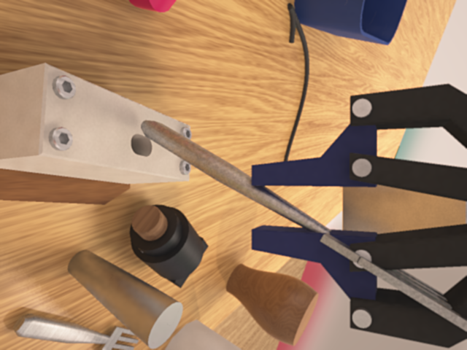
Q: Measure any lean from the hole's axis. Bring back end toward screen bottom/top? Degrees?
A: Toward screen top, 30°
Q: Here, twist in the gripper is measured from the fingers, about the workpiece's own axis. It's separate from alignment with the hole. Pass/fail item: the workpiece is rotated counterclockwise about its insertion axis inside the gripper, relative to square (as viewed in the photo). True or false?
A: False
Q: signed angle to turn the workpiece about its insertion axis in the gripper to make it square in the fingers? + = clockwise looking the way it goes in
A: -5°
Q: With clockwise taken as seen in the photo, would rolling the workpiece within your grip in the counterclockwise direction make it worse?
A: No
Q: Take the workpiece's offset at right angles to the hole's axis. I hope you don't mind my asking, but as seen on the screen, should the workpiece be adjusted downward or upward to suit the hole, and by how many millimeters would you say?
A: Downward, 7.0 mm
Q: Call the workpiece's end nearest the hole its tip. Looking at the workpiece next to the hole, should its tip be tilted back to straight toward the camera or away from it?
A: Its tip should be tilted back toward the camera.
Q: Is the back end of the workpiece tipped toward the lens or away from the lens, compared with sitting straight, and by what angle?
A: Toward the lens, 8°
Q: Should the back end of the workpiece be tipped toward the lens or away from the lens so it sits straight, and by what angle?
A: Away from the lens, 8°
